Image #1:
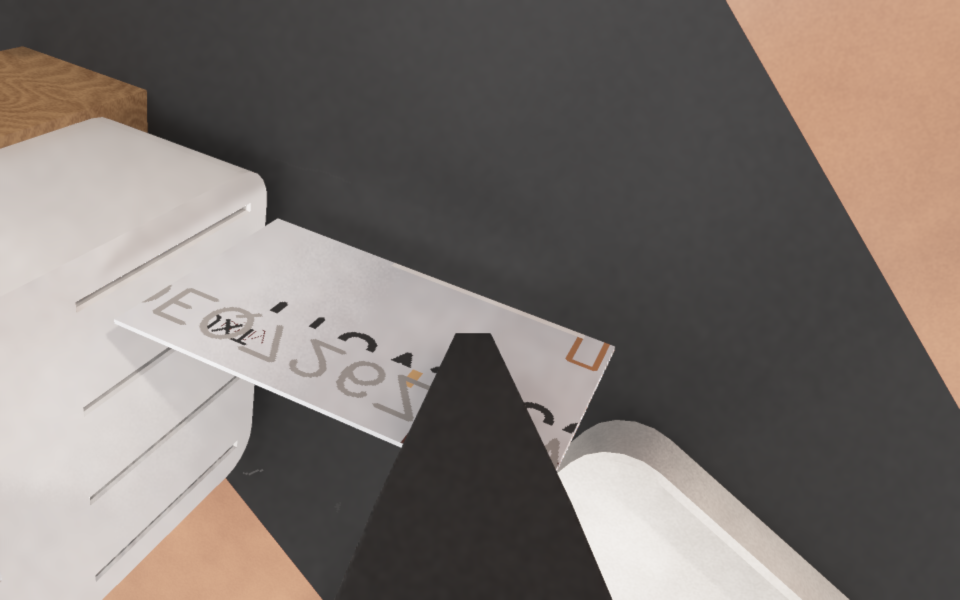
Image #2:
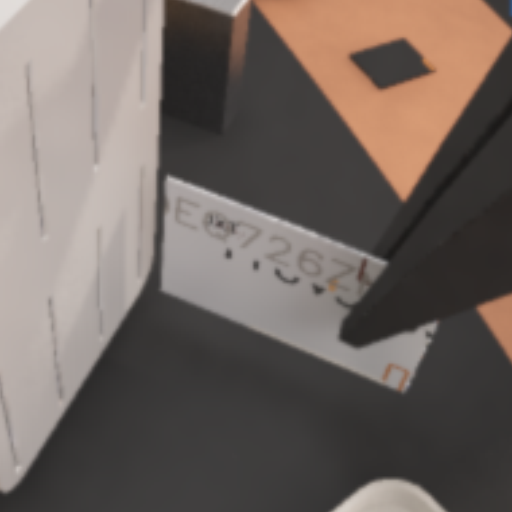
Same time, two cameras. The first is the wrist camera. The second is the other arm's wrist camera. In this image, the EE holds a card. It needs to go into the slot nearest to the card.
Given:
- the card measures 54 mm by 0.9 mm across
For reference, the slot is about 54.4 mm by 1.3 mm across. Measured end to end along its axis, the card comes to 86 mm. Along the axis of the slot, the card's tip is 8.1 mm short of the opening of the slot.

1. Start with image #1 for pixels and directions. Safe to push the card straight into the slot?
Yes. It's lined up and straight, so push it straight in.
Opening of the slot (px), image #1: (174, 251)
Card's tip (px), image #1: (205, 264)
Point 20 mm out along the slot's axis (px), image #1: (253, 282)
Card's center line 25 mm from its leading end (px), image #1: (306, 304)
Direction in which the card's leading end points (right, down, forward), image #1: [-0.91, -0.35, 0.21]
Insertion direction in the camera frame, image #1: [-0.91, -0.35, 0.21]
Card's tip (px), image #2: (163, 237)
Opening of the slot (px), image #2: (140, 228)
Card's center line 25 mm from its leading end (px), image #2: (238, 267)
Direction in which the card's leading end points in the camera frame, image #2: [-0.88, -0.38, 0.27]
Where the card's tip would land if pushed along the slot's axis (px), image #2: (140, 227)
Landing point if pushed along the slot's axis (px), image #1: (173, 251)
